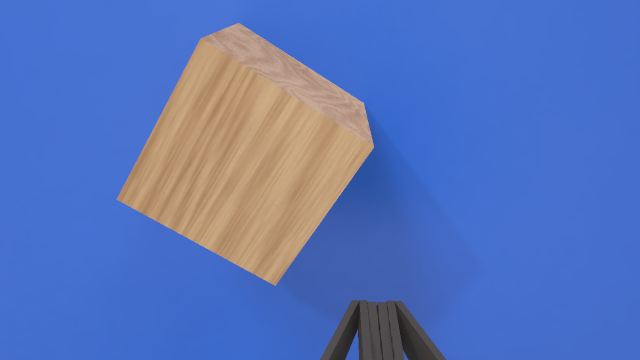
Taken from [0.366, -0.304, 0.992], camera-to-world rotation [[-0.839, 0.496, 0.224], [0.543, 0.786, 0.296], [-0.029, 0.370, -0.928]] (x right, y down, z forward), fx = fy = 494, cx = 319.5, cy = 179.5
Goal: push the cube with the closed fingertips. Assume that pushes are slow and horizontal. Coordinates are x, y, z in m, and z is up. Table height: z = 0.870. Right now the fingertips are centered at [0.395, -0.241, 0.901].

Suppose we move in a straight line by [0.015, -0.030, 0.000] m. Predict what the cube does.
It slides, and turns clockwise by about 30° (seen from above).

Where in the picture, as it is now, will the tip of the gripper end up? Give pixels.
[243, 247]

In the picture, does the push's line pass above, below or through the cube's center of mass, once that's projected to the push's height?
Below it
